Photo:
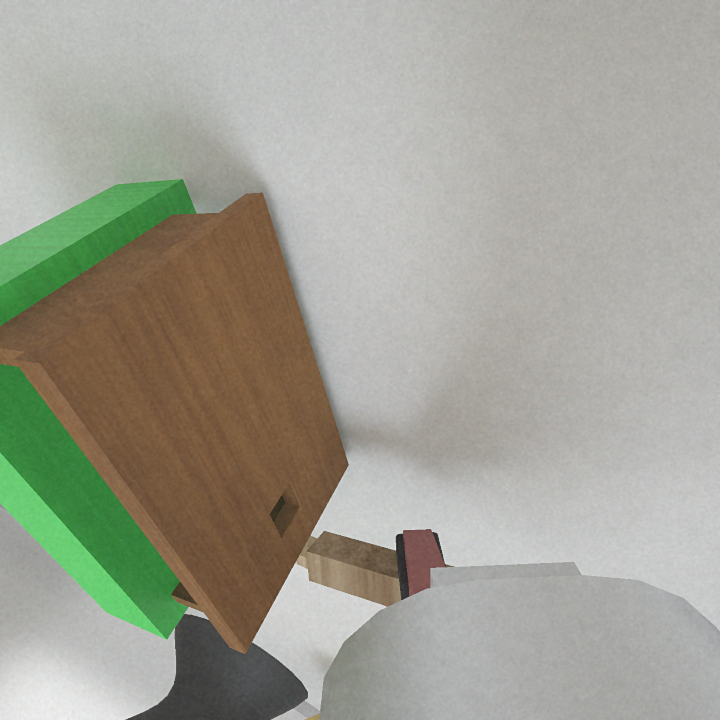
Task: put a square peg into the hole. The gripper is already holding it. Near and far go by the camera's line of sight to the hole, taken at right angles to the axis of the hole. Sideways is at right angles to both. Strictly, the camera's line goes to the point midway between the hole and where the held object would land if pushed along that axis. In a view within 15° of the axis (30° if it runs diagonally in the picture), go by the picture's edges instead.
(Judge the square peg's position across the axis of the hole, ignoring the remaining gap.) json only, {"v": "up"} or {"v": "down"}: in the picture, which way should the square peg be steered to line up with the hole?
{"v": "up"}
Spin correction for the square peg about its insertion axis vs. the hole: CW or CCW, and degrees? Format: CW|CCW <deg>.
CCW 21
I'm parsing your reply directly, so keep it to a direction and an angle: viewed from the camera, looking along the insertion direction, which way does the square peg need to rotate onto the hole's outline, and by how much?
counterclockwise 21°
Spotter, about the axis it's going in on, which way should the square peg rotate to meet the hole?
Counterclockwise
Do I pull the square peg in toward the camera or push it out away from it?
Pull it in toward the camera, 12 mm.
